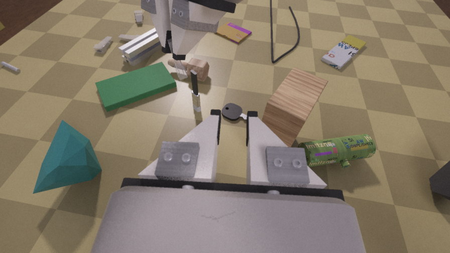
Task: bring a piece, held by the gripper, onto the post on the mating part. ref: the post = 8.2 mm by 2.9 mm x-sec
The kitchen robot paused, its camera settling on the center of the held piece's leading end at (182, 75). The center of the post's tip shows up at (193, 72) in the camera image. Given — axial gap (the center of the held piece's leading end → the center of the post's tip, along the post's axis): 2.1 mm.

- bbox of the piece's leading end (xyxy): [177, 71, 188, 80]
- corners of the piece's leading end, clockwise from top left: (177, 74), (185, 71), (188, 77), (180, 80)
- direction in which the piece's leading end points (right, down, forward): [0.17, 0.71, 0.69]
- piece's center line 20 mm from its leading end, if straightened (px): (179, 57)
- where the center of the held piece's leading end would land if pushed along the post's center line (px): (182, 77)
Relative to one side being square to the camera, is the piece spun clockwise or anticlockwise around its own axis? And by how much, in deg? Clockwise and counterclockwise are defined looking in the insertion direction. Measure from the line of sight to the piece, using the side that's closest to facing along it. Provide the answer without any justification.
anticlockwise, 3.2°
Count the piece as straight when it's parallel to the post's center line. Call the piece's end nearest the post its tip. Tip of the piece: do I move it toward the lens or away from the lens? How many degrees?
Away from the lens, 12.2°
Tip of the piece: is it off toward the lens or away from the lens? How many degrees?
Toward the lens, 12.2°
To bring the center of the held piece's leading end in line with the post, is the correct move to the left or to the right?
right
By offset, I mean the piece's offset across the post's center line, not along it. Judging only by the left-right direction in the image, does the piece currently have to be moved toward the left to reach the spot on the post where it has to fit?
No
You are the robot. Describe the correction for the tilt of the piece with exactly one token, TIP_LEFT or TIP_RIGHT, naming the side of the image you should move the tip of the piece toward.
TIP_LEFT
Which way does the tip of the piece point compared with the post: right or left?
Right
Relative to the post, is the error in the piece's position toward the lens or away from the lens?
Toward the lens
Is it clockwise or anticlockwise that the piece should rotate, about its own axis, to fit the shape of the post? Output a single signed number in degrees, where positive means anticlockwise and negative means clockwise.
21.7
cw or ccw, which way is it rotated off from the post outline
cw
